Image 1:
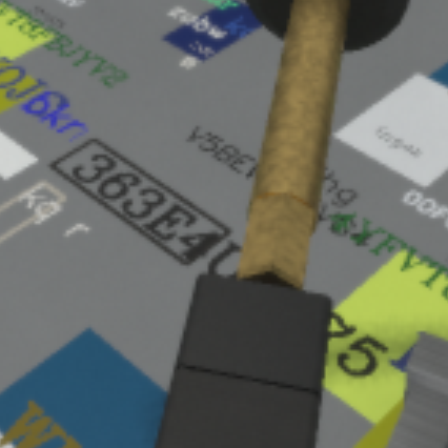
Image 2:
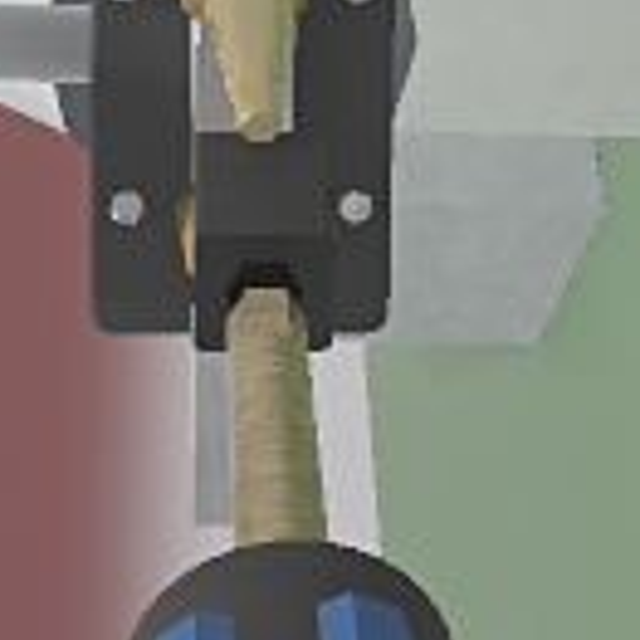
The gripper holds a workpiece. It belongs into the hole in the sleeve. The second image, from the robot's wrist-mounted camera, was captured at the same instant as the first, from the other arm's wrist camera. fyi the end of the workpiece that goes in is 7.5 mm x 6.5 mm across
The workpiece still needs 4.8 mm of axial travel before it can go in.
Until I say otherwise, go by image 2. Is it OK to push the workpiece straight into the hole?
Yes. It's lined up and straight, so slide it straight in.
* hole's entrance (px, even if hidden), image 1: (260, 334)
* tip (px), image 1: (268, 293)
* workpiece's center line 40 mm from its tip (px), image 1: (314, 43)
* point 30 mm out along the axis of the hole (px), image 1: (299, 121)
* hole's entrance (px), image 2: (264, 293)
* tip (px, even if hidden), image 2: (265, 316)
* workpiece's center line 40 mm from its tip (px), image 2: (282, 569)
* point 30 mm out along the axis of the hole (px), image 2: (275, 461)
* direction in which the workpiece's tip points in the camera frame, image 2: [-0.07, -0.34, 0.94]
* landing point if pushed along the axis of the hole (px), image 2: (264, 293)
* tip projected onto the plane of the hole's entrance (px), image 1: (260, 334)
